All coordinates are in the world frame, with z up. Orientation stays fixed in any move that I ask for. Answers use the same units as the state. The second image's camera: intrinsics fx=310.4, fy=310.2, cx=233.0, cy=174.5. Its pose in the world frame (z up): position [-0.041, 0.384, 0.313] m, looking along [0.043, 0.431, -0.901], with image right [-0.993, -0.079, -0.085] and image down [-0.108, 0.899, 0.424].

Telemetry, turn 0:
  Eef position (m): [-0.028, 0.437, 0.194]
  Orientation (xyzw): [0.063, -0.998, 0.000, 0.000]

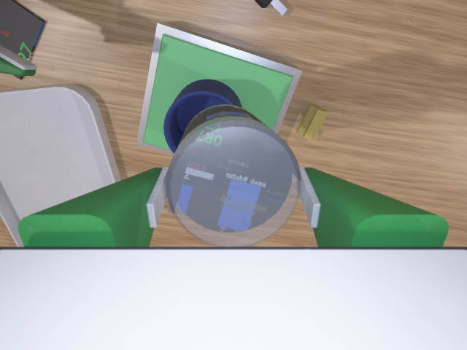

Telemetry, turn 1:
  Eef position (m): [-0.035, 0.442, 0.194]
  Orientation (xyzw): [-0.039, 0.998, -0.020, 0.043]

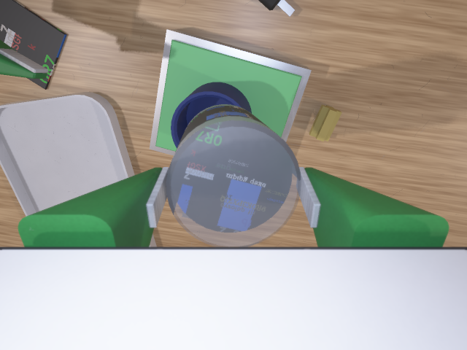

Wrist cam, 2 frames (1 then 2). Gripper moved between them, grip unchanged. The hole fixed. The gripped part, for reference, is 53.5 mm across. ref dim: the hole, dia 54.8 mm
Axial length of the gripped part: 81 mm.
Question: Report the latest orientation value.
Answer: [-0.039, 0.998, -0.020, 0.043]
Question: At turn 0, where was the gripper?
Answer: [-0.028, 0.437, 0.194]
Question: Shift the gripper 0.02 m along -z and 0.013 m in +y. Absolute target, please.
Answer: [-0.035, 0.455, 0.174]
